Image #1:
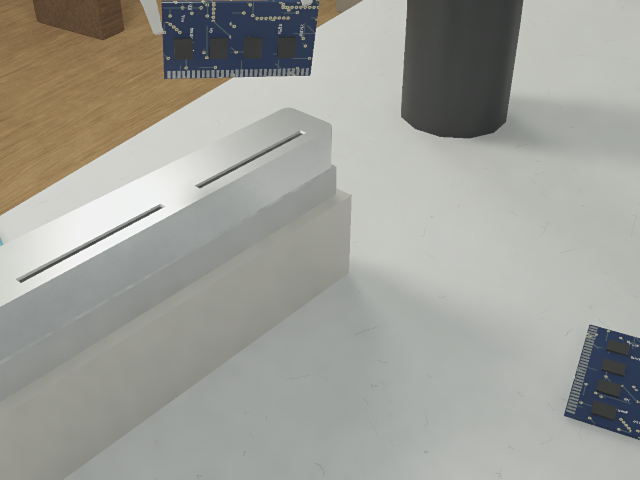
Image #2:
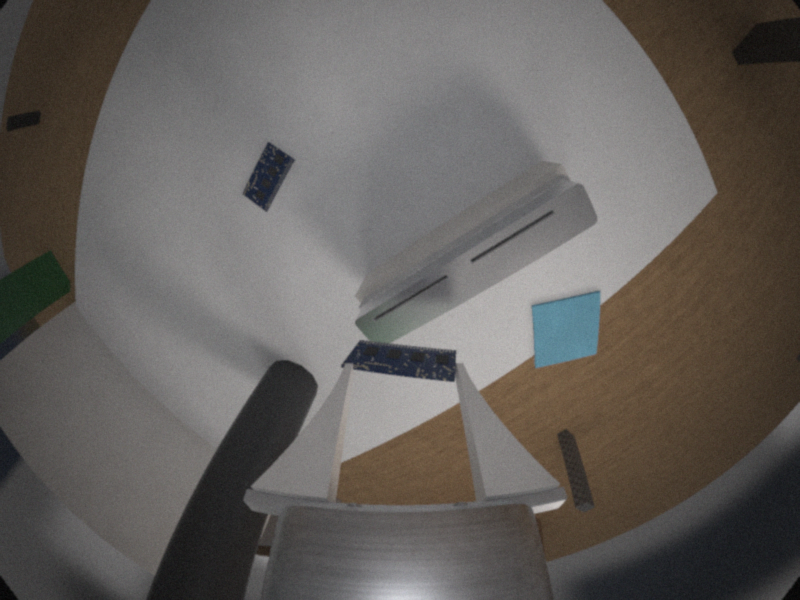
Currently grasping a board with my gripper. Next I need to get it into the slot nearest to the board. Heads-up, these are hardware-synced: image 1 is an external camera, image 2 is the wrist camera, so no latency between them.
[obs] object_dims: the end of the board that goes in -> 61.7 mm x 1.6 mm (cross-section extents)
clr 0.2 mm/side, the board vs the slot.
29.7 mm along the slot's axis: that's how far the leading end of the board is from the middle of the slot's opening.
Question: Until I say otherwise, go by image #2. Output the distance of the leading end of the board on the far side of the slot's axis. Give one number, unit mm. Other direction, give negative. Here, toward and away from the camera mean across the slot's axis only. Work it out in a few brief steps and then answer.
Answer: Image #2: leading end at (407, 346), slot at (408, 299)
Image #1: leading end at (238, 76), slot at (253, 157)
Let g be the gap along the axis, d the offset away from image #2's camera, and s the offset to the right in image #2
s ≈ 5.0 mm
In image #2 it looks 28.9 mm out along the axis: 0.48 g + 0.88 d - 0.02 s = 28.9
In image #1 it looks 34.2 mm out along the axis: 0.87 g + 0.5 d + 0.02 s = 34.2
Solving: g = 29.5 mm, d = 16.9 mm
Answer: 16.9

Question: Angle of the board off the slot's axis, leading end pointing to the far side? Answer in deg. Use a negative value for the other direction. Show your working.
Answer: If it were straight, the board would be seen about 37° from end-on
It's seen about 27° from end-on
Its tail end leans 37 - 27 = 10° to the near side, so its leading end points to the far side
Answer: 10

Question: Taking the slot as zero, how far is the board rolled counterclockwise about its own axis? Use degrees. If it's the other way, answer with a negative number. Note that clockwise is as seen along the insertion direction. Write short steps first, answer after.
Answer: Across its leading end, its midline runs from (361, 340) to (454, 351)
Matched to the slot, that would run from (370, 366) to (447, 323)
So it's rolled about 37° clockwise
Answer: -37

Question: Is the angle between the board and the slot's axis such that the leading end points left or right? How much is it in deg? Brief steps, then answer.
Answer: Leading end at (407, 346)
30 mm back along its center line: (397, 369)
If it were straight, that would be at (401, 378)
The difference has a component of 5.1 px left
At about 1.84 px/mm, that's 5.1 / 1.84 = 2.8 mm
Its tail end leans asin(2.8 / 30) = 5° that way, so its leading end points right
Answer: right, 5 degrees
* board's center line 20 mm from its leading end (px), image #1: (240, 35)
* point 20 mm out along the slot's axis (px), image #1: (251, 115)
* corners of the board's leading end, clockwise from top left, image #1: (166, 77), (307, 73), (308, 76), (166, 79)
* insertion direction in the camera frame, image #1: [-0.01, 0.81, 0.58]
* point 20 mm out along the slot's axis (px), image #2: (405, 314)
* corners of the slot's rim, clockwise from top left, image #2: (373, 318), (445, 275), (446, 278), (375, 320)
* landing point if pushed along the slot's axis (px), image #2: (411, 321)
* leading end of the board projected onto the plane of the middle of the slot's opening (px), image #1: (242, 139)
